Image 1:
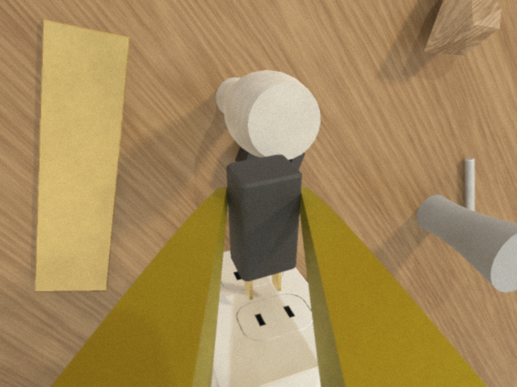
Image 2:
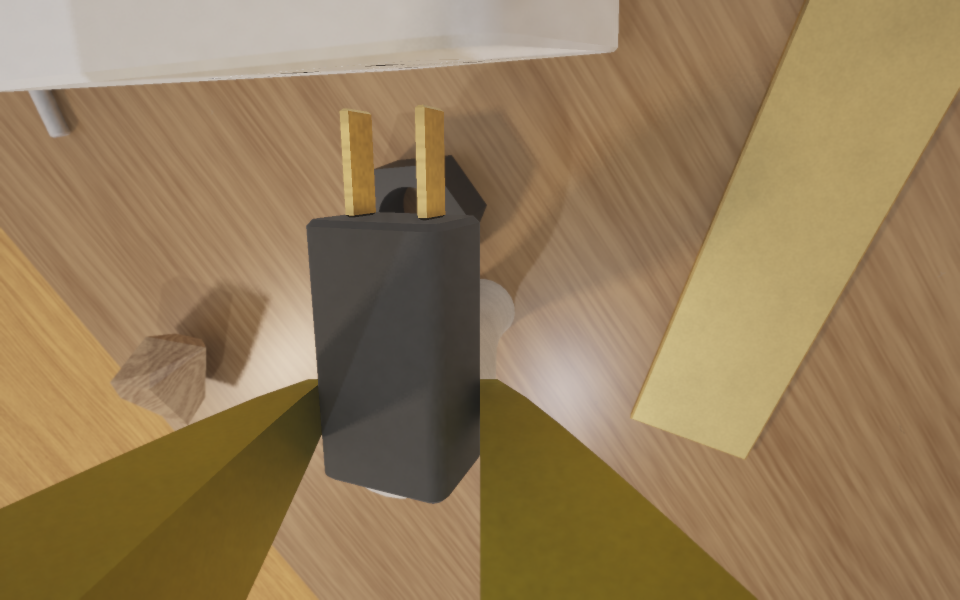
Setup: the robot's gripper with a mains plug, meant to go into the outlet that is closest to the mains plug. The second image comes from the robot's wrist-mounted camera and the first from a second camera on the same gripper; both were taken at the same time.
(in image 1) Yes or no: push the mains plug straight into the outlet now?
No. Tilt the mains plug's back end 4° left and 10° away from the camera, pivoting on its tip. Twist it 3° clockwise, as seen from its back end. Move the mains plug 4.2 mm right and 9.4 mm towards the camera. Then push it straight in.

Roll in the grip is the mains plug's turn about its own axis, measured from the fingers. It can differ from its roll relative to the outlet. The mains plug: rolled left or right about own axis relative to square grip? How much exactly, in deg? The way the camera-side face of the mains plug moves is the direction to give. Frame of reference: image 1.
right, 22°

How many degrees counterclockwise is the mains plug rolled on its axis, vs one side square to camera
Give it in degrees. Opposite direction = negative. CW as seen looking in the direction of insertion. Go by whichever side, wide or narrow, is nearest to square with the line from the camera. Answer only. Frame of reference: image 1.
23

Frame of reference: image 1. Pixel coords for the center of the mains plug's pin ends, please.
x=262, y=290

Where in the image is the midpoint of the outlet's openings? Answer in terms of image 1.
x=274, y=315

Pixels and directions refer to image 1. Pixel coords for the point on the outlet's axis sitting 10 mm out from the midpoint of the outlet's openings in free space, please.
x=273, y=295

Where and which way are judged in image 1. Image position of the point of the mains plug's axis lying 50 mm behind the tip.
x=263, y=191

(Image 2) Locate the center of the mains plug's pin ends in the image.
x=391, y=108

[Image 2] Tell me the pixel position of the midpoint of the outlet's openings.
x=340, y=69

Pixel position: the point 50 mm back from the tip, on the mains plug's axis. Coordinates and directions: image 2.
x=403, y=415

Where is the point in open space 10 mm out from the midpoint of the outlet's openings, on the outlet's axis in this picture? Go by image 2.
x=353, y=148

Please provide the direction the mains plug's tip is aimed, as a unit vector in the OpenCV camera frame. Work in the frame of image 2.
[0.00, -0.97, -0.24]

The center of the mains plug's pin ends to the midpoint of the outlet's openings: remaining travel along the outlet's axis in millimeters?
5.8 mm

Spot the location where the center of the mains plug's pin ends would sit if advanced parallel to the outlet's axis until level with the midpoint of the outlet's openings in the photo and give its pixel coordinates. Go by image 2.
x=386, y=66

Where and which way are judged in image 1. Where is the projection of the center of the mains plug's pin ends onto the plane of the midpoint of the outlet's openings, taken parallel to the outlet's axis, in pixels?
x=263, y=301
